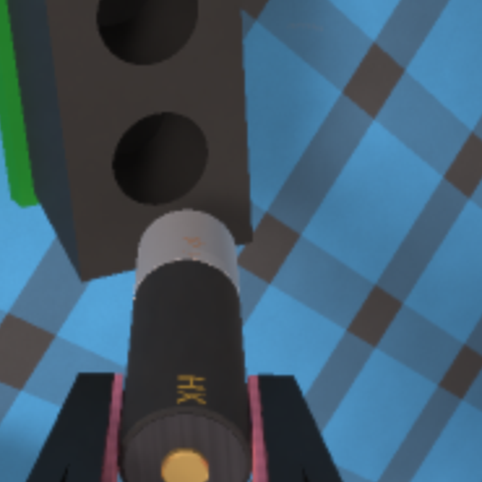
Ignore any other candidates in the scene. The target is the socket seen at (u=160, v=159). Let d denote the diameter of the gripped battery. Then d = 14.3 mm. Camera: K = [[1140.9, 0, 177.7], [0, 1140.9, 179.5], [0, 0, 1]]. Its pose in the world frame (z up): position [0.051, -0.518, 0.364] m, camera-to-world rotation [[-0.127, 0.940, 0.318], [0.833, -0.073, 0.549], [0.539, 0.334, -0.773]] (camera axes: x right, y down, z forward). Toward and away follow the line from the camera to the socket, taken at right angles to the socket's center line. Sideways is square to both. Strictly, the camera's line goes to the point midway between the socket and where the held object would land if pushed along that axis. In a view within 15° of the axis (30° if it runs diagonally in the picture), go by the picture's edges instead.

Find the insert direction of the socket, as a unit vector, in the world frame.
[-0.06, 0.23, -0.97]
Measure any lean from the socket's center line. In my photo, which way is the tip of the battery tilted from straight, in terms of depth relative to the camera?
Away from the camera
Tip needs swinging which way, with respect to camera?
Toward the camera.
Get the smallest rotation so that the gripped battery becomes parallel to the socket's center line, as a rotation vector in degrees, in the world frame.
[-20, -1, 1]
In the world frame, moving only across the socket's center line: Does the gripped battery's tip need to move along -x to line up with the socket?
yes
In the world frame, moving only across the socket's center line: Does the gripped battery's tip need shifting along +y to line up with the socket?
no
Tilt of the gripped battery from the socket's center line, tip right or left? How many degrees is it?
right, 15.1°
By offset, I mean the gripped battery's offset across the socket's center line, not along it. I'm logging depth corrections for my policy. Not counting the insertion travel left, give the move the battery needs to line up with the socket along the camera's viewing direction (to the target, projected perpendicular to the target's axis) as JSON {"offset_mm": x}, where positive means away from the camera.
{"offset_mm": -8.6}
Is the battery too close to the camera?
No.
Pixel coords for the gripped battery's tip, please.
(187, 253)
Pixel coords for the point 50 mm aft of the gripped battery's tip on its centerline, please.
(185, 465)
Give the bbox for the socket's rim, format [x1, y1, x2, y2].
[112, 112, 207, 205]
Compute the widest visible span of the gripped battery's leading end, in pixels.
98 px
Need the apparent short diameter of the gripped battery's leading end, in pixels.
87 px
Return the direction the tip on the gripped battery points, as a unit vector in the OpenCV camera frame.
[0.01, -0.39, 0.92]
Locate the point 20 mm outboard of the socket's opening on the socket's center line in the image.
(206, 215)
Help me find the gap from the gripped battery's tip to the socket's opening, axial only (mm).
11.7 mm
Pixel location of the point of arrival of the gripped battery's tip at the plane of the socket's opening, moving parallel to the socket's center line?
(162, 219)
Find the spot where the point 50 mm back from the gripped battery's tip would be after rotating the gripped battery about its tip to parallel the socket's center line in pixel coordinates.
(340, 462)
